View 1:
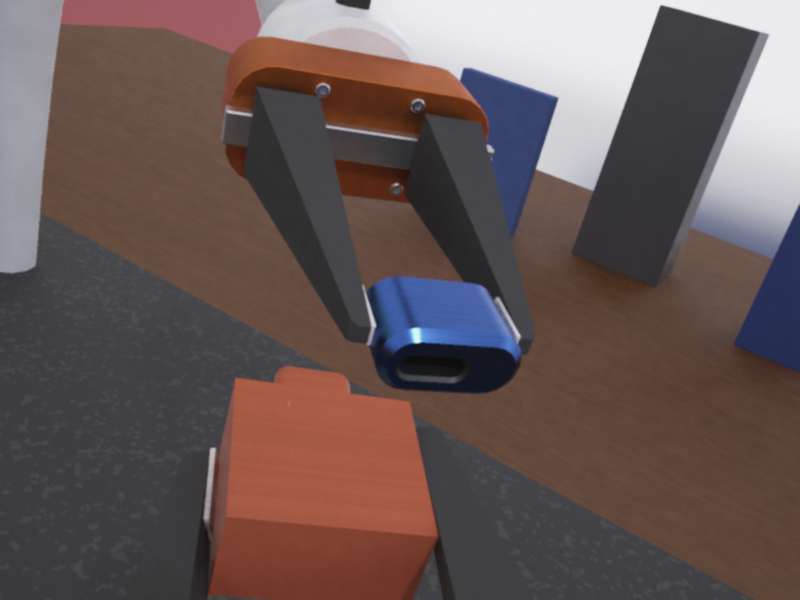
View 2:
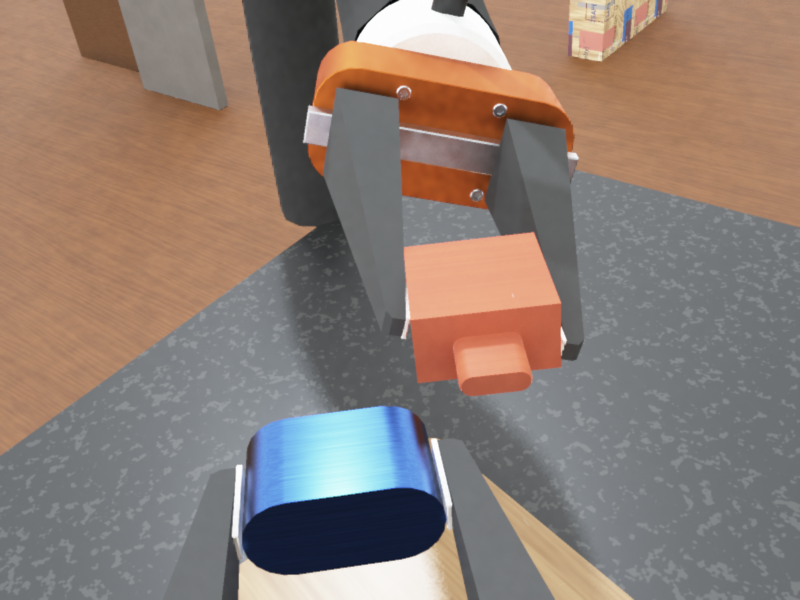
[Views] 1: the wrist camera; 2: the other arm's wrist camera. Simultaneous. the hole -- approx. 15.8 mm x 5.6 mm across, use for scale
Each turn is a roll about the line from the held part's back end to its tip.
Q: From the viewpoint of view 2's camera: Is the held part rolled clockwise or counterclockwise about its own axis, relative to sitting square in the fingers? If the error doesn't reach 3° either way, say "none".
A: Counterclockwise
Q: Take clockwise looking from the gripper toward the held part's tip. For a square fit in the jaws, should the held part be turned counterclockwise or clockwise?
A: Counterclockwise
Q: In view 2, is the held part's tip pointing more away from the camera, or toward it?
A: Toward
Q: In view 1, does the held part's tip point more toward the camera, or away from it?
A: Away
